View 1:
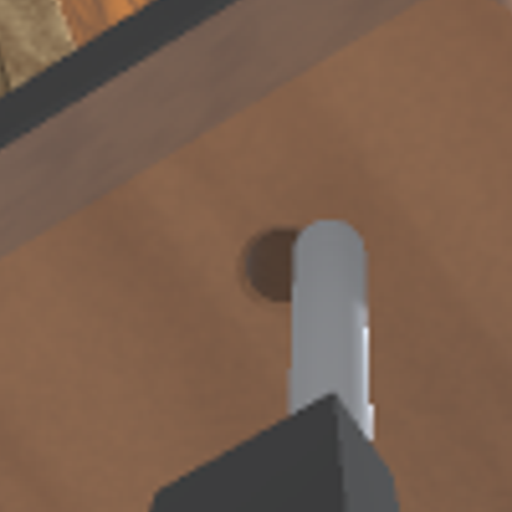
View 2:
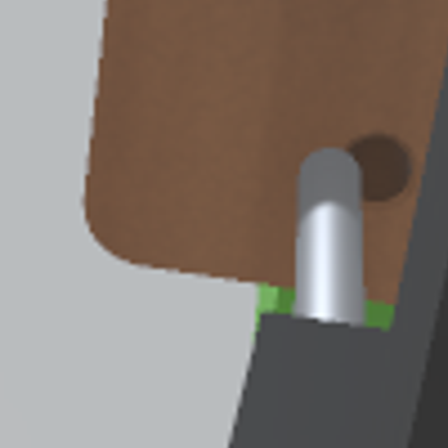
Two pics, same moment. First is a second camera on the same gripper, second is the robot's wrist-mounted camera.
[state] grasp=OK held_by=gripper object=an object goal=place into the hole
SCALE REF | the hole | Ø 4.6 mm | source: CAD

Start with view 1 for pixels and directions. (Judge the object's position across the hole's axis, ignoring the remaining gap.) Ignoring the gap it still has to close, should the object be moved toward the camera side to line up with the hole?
No
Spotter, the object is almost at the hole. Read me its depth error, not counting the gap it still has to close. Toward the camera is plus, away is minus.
+1.8 mm
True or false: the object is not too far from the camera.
True
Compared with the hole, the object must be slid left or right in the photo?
Left
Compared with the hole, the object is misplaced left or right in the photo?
Right
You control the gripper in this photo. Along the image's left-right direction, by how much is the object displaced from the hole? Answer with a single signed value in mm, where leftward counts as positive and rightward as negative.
-2.5 mm
